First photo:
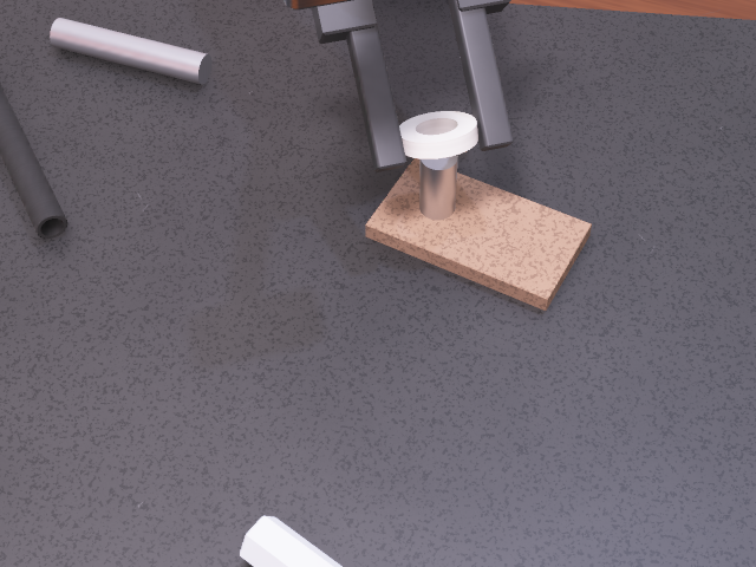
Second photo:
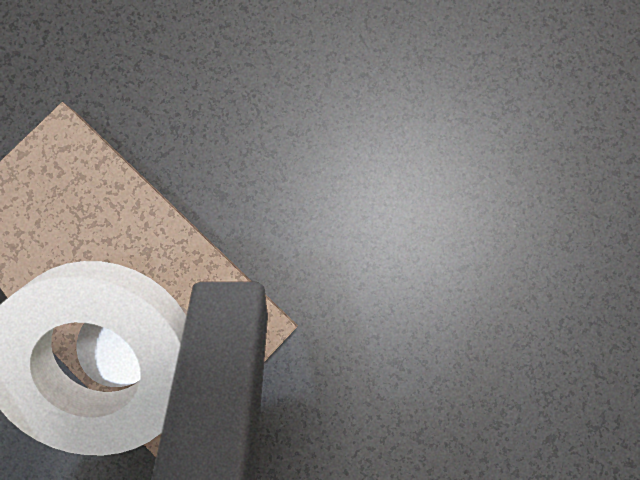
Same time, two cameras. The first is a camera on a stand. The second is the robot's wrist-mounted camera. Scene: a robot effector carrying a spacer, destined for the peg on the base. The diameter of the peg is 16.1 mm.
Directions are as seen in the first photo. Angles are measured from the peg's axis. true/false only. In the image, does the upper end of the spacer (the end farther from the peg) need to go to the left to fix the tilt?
false

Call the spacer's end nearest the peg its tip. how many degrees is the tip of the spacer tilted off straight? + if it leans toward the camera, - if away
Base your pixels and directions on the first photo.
+22°
